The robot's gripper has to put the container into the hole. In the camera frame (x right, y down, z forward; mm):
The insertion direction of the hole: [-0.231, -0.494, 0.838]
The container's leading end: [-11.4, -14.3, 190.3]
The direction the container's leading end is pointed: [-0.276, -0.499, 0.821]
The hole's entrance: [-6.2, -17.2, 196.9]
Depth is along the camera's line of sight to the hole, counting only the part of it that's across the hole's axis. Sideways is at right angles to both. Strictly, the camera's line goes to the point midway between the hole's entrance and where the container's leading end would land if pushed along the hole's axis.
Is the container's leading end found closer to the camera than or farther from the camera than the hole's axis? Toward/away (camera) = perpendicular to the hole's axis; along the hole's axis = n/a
Closer
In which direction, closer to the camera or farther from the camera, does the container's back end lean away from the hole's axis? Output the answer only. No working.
Farther
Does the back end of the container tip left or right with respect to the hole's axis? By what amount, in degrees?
2° right
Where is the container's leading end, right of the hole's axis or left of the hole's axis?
Left
